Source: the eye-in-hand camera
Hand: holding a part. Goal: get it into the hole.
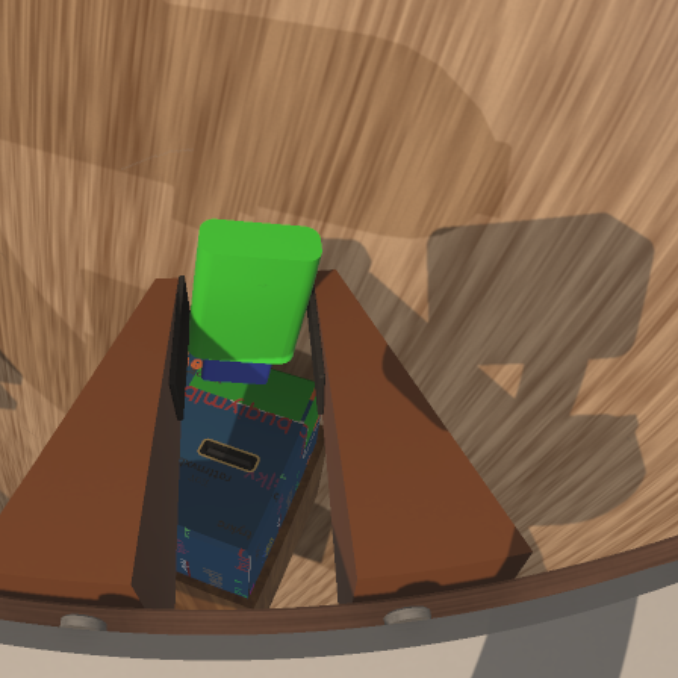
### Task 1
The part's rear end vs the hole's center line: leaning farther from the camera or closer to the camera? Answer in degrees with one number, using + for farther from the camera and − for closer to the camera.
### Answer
-3
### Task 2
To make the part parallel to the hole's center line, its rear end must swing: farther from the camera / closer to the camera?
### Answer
farther
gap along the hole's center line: 30.8 mm
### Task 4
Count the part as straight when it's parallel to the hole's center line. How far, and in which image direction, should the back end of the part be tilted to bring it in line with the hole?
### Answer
6° to the left
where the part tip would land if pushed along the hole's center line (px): [234, 450]
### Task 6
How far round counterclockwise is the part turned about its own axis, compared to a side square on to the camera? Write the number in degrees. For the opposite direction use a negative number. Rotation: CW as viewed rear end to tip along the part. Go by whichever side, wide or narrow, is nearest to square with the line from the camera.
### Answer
9
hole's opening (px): [228, 455]
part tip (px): [234, 375]
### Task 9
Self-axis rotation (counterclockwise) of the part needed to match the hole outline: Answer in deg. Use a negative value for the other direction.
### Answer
-23
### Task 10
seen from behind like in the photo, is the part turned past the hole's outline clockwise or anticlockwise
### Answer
anticlockwise
